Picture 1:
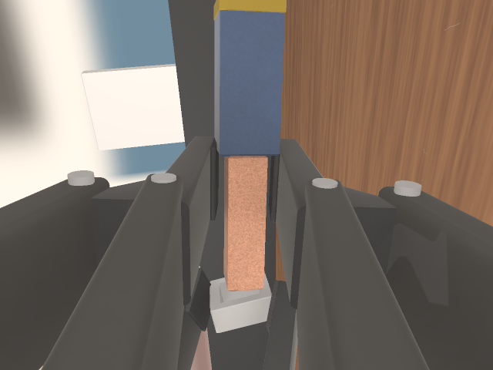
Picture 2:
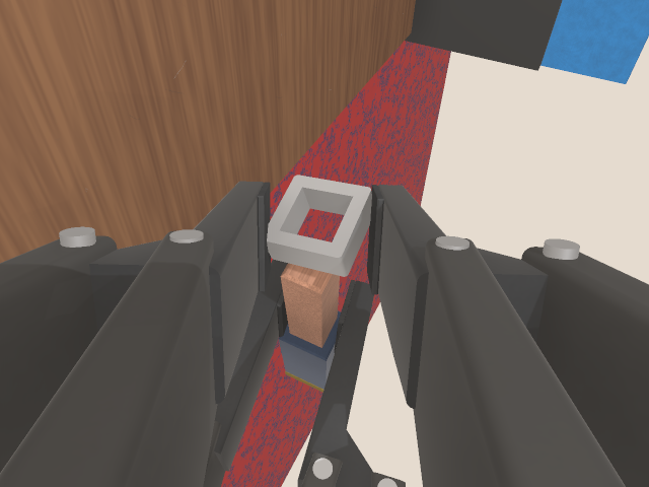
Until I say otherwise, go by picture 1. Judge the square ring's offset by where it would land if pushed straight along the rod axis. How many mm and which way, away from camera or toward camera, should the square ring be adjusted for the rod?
6 mm toward the camera.
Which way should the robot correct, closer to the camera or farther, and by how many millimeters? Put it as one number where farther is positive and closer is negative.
-6 mm
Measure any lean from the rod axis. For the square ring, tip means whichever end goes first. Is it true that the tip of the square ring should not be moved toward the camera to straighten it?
Yes
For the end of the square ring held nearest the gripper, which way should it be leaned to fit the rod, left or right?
left
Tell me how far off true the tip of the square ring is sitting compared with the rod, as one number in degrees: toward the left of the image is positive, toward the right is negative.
13°
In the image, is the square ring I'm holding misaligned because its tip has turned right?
No
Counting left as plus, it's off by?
1 mm
